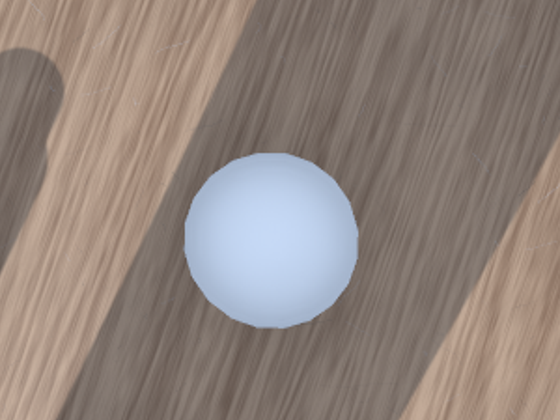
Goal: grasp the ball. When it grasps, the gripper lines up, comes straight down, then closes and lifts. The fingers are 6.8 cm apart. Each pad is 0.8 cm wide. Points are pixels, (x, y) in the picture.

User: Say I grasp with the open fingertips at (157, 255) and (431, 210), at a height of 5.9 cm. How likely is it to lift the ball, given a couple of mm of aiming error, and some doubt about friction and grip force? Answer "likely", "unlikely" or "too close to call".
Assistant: unlikely
